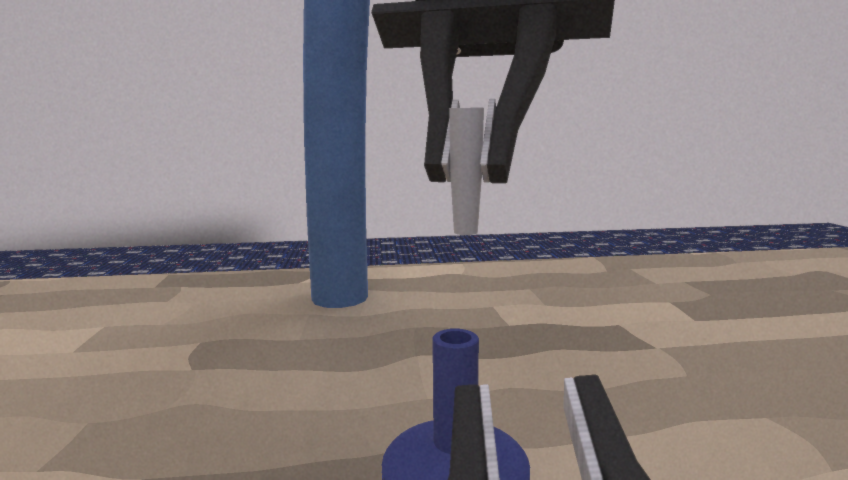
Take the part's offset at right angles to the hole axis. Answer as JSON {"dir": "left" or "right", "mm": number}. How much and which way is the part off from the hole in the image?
{"dir": "right", "mm": 3.6}
